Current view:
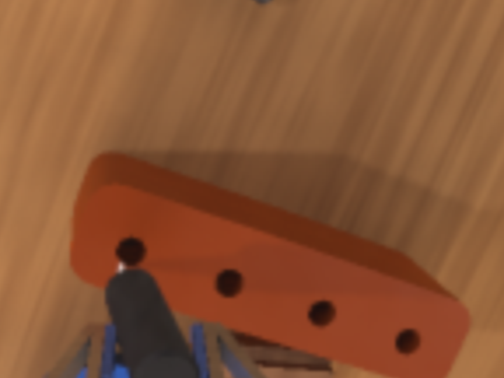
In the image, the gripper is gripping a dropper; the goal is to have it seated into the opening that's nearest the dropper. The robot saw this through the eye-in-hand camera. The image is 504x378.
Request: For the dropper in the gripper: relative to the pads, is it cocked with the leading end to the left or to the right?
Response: Left
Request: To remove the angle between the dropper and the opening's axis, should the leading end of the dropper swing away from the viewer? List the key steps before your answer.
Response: If it were straight, the dropper would be seen about 17° from end-on
It's seen about 20° from end-on
Its tail end leans 20 - 17 = 3° away from the viewer, so its leading end points toward the viewer
Final answer: Yes
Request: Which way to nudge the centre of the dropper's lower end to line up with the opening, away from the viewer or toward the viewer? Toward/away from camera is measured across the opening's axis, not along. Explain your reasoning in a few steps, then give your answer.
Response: Leading end at (121, 266), opening at (131, 251)
Gap along the axis ≈ 2.1 mm
Pushed straight in, it lands at (120, 264)
Its miss has a component of 10.9 px away from the viewer
Scale that way ≈ 3.85 px/mm
Offset = 10.9 / 3.85 = 2.8 mm
Final answer: Toward
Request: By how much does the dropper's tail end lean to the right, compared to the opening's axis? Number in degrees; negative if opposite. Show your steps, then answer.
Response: Leading end at (121, 266)
50 mm back along its center line: (153, 347)
If it were straight, that would be at (130, 341)
The difference has a component of 21.9 px to the right
At about 5.11 px/mm, that's 21.9 / 5.11 = 4.3 mm
Its tail end leans asin(4.3 / 50) = 5° that way, so its leading end points to the left
Final answer: 5
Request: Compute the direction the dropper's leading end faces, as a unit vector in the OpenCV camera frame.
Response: [-0.22, -0.36, 0.91]
